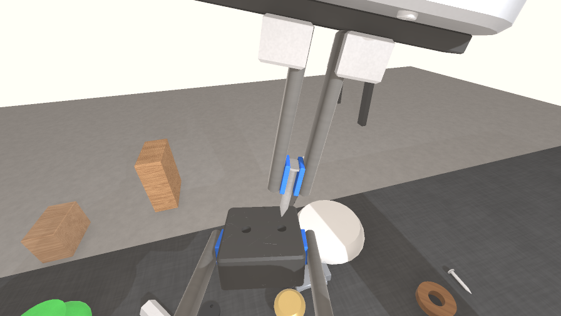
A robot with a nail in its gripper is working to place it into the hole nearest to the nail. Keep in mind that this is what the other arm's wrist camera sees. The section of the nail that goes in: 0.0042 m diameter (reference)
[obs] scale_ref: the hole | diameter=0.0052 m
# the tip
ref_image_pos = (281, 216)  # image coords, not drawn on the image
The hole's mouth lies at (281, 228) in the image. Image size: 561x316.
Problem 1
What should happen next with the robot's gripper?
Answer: Swing the nail's back end 10 degrees to the left and 5 degrees further from the camera, pivoting on its tip. Then slide it straight in.
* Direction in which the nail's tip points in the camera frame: [-0.17, 0.86, 0.47]
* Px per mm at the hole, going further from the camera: 1.3
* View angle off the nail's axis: 48 degrees
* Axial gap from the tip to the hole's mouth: 8.0 mm
